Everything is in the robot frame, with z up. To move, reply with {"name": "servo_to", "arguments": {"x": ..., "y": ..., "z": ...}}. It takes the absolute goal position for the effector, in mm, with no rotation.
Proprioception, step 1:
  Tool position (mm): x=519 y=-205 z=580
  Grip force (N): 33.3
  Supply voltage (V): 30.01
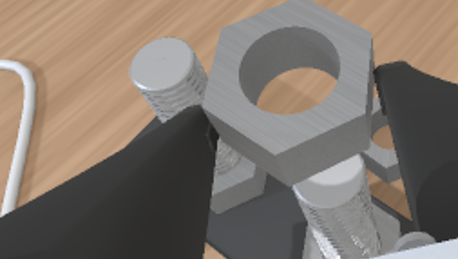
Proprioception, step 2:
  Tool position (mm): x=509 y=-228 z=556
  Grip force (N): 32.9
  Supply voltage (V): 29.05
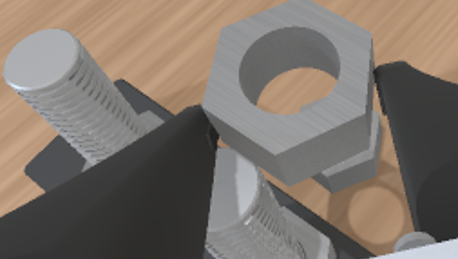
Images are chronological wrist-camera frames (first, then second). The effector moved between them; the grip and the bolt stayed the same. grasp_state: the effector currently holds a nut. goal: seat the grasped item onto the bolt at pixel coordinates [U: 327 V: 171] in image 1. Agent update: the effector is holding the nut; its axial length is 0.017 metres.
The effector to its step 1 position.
{"name": "servo_to", "arguments": {"x": 519, "y": -205, "z": 580}}

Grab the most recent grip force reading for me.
32.9 N
